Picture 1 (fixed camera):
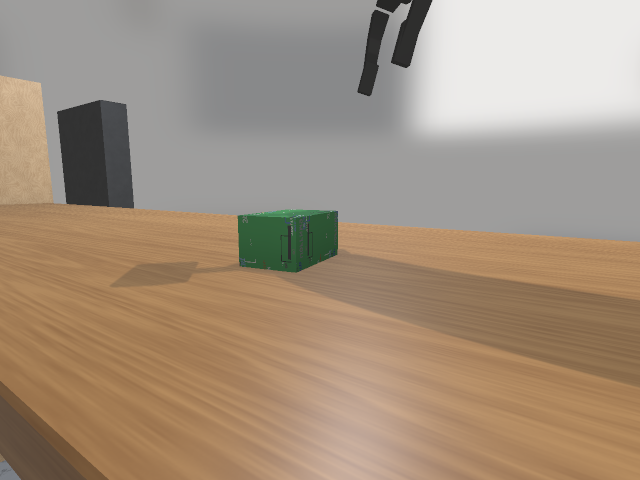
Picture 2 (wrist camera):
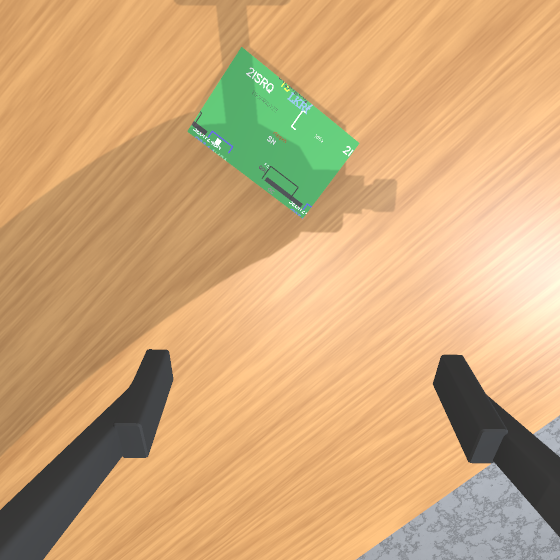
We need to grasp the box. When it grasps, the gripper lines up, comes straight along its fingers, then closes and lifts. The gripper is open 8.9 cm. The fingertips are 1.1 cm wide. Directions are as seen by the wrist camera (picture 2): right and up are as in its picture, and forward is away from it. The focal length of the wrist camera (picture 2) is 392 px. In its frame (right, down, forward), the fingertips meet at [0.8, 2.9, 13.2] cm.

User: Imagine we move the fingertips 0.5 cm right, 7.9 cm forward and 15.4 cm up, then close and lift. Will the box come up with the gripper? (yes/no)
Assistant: no

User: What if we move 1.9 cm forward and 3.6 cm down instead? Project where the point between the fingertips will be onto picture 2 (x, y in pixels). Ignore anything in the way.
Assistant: [301, 450]

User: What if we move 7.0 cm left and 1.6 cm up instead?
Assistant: [95, 320]
